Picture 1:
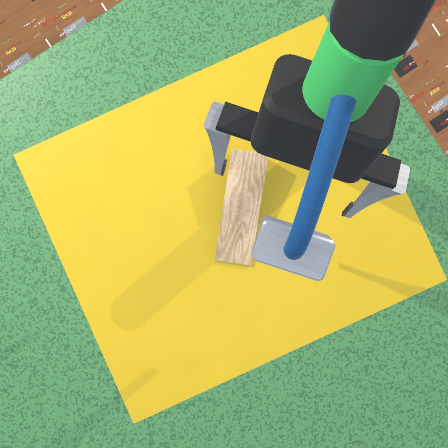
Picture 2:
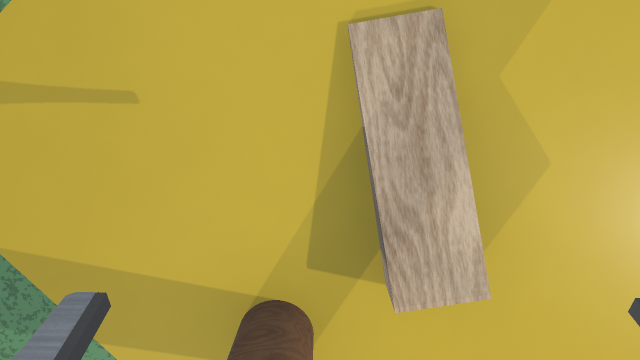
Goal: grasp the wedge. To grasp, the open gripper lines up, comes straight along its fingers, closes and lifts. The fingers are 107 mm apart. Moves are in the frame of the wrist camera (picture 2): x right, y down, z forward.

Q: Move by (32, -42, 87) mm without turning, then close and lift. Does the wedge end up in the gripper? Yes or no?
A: Yes

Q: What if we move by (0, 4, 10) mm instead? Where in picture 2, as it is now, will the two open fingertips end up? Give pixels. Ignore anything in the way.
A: (131, 301) and (597, 306)

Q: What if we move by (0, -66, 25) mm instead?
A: (156, 20) and (561, 24)

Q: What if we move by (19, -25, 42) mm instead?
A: (239, 178) and (590, 181)

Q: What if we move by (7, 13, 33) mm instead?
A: (191, 312) and (568, 316)

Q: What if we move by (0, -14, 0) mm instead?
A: (109, 232) and (629, 237)
